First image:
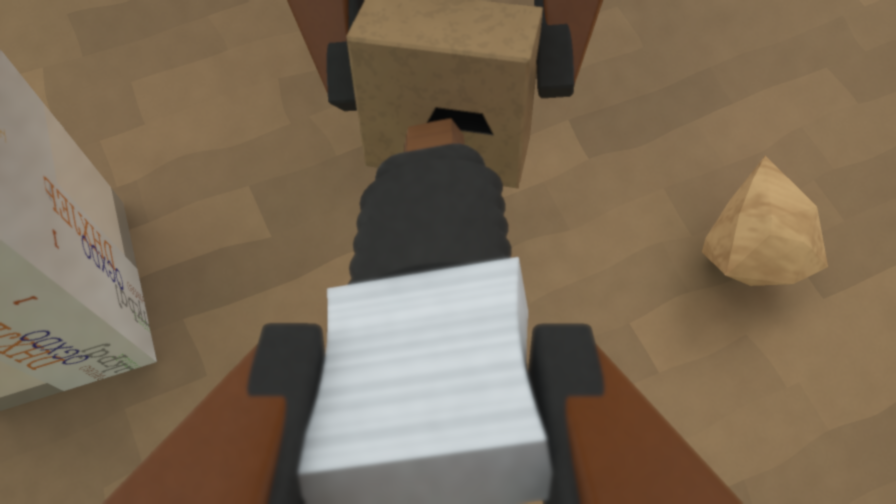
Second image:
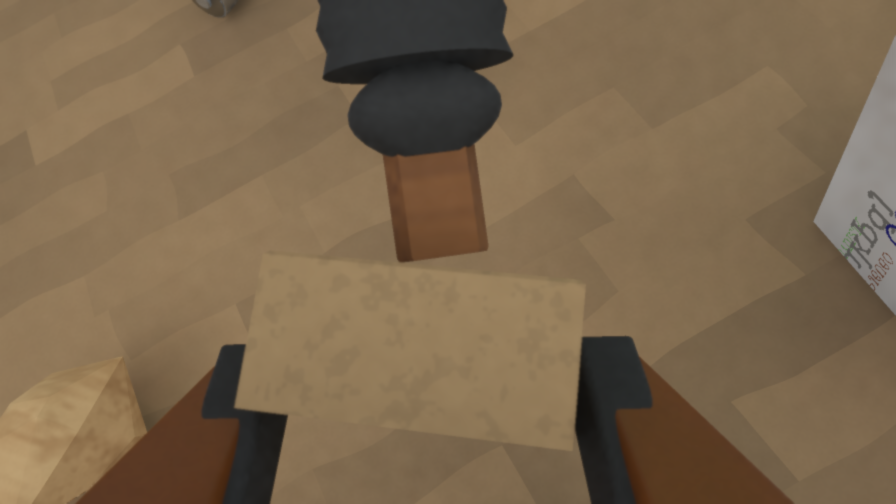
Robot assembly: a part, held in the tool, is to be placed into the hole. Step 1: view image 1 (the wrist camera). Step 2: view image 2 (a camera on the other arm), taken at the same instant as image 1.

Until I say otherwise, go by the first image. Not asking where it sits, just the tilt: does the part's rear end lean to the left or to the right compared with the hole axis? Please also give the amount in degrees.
Right, 9 deg
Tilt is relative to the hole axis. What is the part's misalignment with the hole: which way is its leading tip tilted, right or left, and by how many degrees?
Left, 9 degrees
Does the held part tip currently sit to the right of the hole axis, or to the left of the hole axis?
Left
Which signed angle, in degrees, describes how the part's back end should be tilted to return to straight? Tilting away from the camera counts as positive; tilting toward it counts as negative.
+18°
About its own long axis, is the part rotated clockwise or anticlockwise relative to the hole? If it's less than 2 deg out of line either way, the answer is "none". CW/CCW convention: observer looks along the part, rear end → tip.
Anticlockwise
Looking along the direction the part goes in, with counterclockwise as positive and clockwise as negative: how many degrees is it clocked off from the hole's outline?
12°
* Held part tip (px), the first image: (431, 131)
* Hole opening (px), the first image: (459, 120)
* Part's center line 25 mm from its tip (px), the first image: (430, 203)
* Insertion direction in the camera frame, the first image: [0.22, -0.76, 0.61]
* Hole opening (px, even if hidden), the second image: (406, 289)
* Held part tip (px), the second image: (445, 256)
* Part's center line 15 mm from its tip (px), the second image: (427, 132)
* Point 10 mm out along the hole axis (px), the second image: (417, 209)
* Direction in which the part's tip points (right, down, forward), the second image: [0.14, 0.99, 0.00]
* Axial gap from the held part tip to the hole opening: 4.3 mm
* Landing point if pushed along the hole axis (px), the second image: (440, 291)
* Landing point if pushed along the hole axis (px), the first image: (437, 115)
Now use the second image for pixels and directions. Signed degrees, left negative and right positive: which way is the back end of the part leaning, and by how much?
-15°
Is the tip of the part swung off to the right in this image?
Yes.
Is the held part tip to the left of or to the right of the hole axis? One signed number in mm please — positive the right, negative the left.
4.1
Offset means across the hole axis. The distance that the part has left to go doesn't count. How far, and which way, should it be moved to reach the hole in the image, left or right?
4.1 mm left
